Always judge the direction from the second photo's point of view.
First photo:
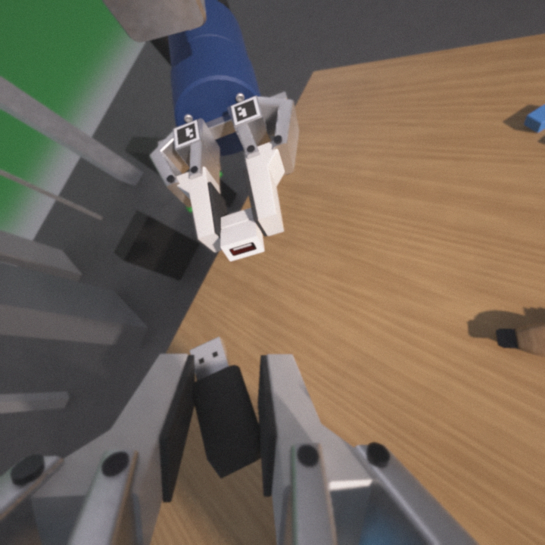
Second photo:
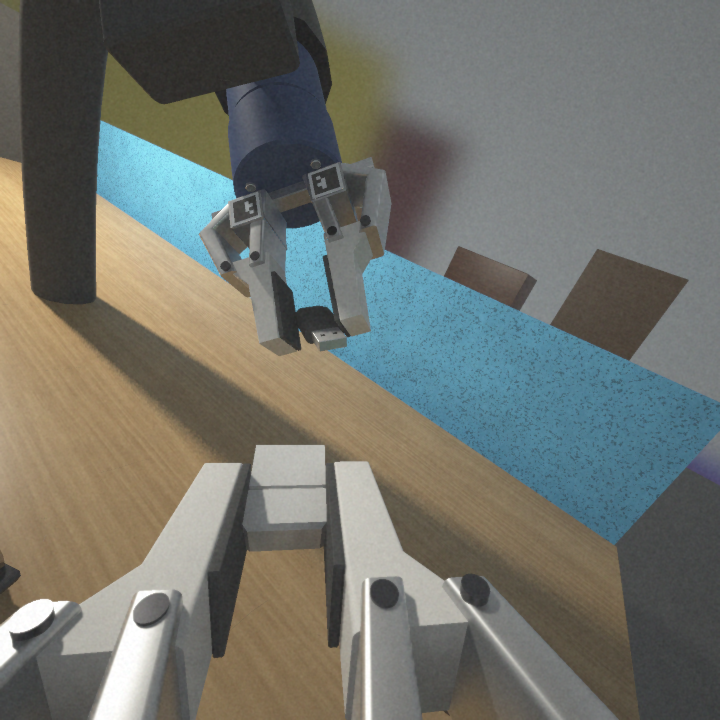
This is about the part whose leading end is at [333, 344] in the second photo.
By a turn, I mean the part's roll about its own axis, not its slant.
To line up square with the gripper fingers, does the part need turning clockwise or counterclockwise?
Counterclockwise
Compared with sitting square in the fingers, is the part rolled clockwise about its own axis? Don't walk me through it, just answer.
Yes
